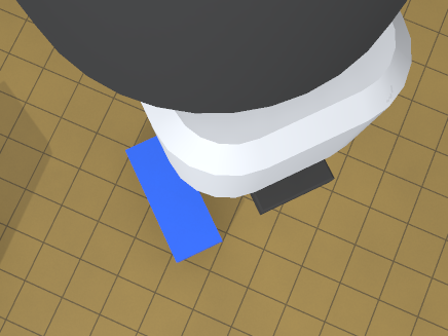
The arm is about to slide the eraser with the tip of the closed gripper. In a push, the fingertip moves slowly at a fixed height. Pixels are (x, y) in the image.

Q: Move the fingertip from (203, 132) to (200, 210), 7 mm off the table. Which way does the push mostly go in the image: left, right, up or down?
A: down

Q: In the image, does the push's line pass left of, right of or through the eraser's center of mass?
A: Right of it

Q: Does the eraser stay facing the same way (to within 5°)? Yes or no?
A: No
